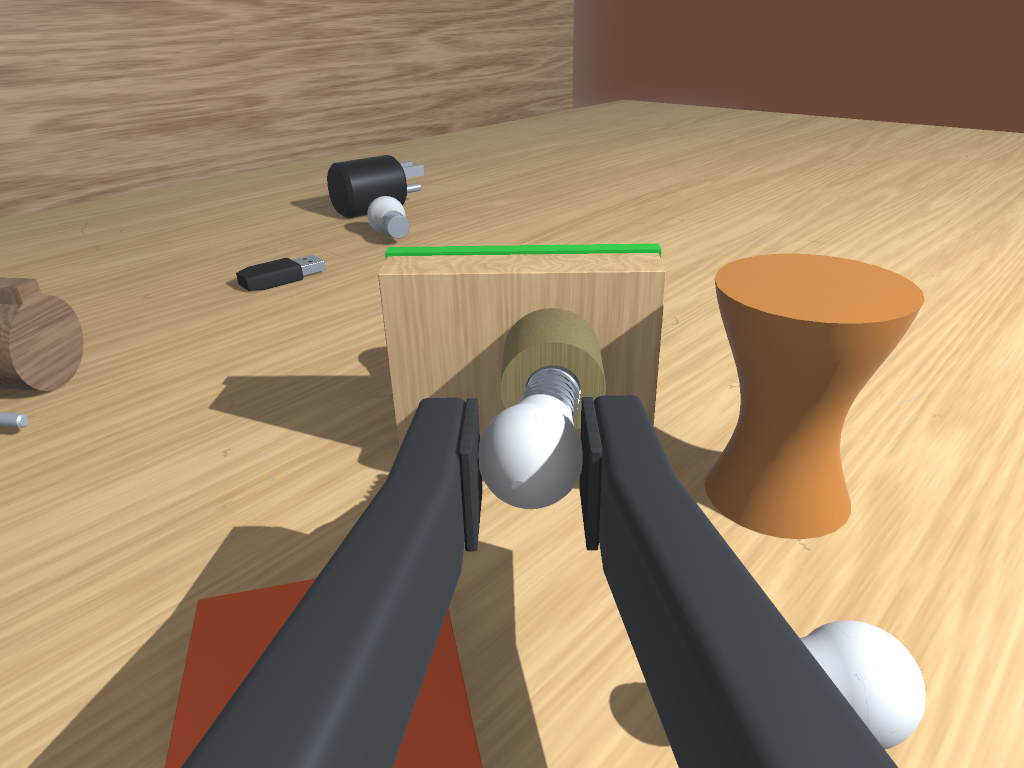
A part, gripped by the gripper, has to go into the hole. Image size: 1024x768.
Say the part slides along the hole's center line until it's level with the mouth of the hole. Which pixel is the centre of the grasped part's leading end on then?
[553, 379]
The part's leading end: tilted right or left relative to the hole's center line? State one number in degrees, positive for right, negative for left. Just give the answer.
11
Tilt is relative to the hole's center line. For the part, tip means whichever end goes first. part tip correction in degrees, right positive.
-11
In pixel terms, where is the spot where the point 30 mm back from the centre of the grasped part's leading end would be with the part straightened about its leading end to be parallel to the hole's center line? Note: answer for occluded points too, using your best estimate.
[556, 472]
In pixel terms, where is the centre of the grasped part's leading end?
[553, 391]
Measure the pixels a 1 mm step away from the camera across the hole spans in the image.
3.9
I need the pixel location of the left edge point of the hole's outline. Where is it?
[525, 391]
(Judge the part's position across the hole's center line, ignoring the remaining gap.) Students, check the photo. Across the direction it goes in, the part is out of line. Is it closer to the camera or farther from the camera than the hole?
Closer
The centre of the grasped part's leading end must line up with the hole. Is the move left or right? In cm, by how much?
Left, 0.02 cm
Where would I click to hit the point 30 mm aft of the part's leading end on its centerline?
[524, 472]
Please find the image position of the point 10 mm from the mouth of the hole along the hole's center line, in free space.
[553, 412]
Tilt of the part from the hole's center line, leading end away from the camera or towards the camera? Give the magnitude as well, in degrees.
0°
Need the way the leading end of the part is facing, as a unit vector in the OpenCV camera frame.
[0.23, -0.48, 0.85]
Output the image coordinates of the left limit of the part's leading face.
[527, 389]
